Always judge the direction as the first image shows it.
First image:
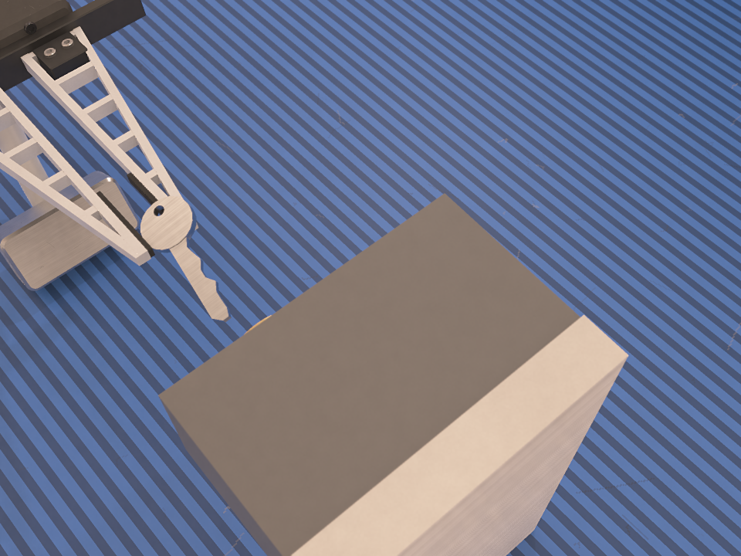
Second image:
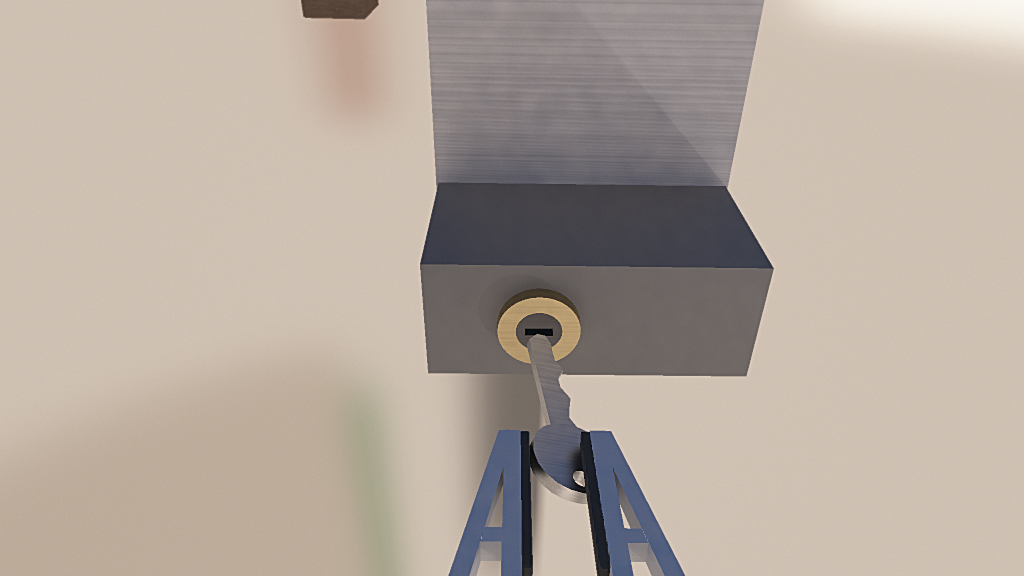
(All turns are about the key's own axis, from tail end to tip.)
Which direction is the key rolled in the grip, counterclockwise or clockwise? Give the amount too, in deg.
Counterclockwise, 19.7 degrees
